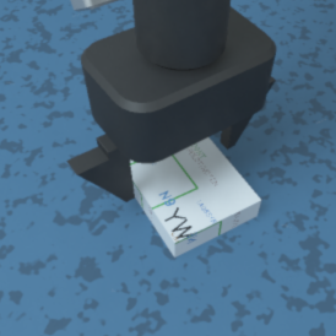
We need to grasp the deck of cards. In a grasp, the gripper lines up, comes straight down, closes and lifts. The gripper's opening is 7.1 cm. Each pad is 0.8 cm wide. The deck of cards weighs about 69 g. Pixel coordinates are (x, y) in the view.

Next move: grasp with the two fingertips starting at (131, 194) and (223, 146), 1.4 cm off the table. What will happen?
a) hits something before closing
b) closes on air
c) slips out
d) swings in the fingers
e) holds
e
